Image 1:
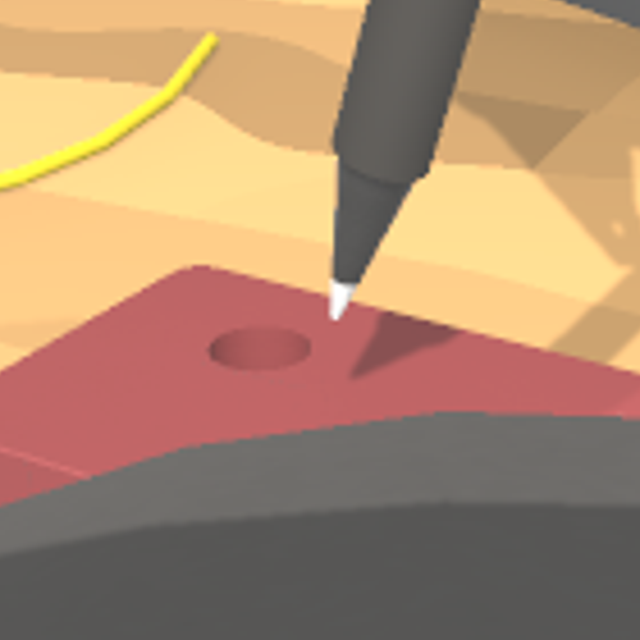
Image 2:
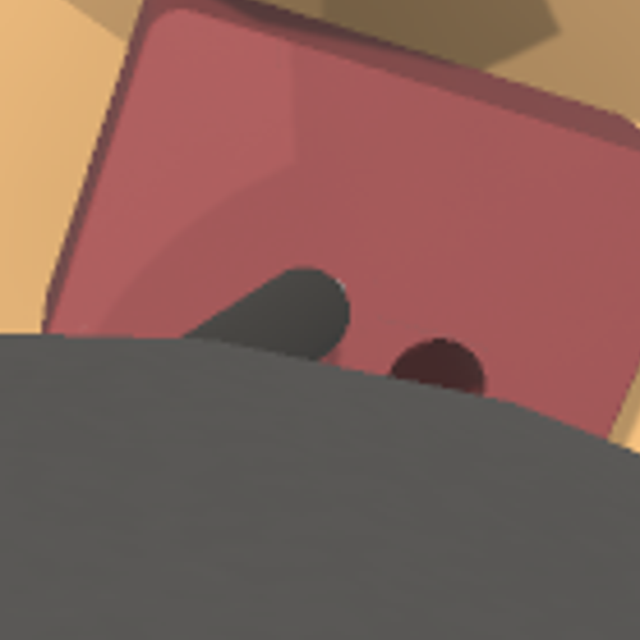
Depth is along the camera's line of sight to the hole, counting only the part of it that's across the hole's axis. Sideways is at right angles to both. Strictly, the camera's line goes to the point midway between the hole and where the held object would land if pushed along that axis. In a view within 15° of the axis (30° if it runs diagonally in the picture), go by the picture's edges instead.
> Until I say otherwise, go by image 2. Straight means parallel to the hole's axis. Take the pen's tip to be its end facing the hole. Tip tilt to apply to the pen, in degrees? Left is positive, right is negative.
+13°
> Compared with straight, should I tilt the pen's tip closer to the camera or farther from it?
Closer to the camera.
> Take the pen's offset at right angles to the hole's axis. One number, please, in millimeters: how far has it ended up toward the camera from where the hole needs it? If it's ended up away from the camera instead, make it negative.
+19.0 mm
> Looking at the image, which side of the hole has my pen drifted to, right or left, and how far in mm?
Left, 5.4 mm
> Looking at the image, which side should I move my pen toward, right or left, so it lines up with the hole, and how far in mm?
Right, 5.4 mm
